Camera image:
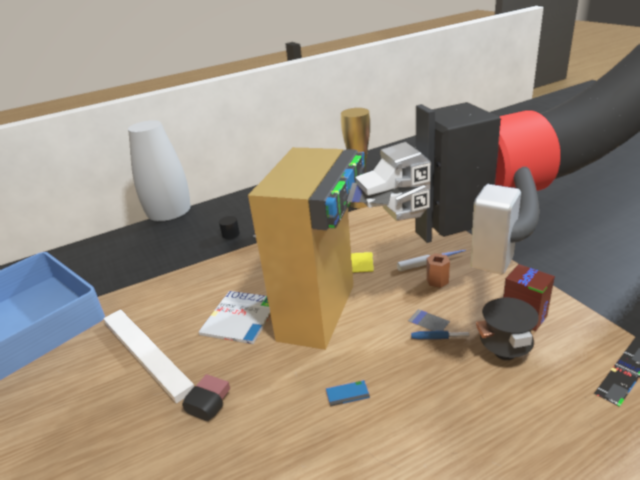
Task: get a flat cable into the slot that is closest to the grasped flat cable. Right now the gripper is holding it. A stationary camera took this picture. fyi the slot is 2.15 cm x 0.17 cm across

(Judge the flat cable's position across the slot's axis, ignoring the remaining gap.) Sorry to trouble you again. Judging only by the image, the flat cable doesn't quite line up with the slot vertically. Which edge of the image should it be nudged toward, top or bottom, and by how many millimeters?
Bottom, 5.2 mm
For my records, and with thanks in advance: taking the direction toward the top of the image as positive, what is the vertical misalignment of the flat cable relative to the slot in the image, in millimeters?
+5.2 mm
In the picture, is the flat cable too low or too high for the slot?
It's too high in the picture.
